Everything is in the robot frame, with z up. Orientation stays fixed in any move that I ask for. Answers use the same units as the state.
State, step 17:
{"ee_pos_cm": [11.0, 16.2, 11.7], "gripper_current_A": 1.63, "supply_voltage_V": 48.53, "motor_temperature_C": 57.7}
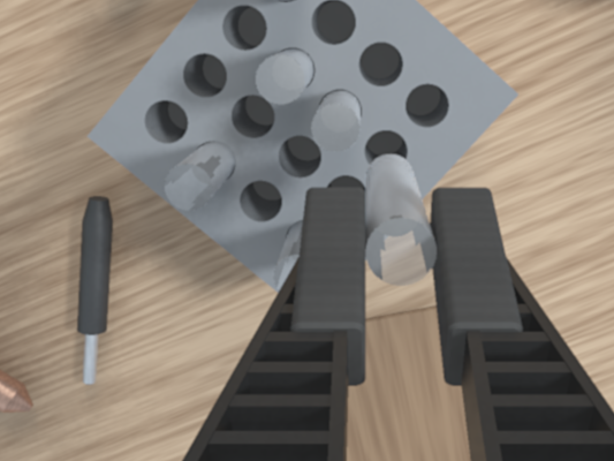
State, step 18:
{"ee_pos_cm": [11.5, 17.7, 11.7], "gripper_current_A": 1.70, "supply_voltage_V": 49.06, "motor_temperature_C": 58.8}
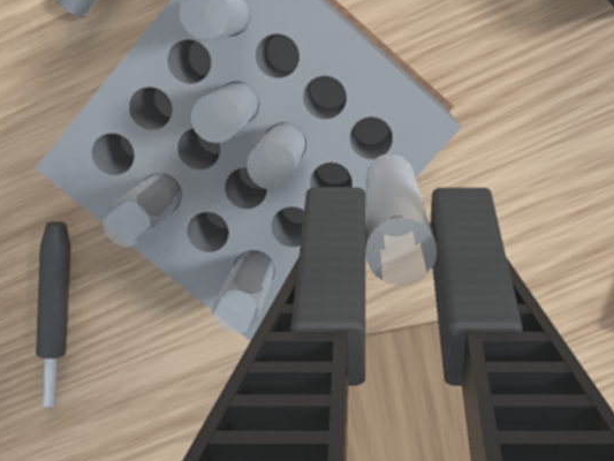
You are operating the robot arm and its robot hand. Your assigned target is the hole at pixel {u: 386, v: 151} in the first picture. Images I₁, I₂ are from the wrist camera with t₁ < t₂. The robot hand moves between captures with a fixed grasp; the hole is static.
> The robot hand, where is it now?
[11.5, 17.7, 11.7]
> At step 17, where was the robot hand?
[11.0, 16.2, 11.7]
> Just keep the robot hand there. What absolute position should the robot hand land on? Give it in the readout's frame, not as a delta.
[11.5, 17.7, 11.7]
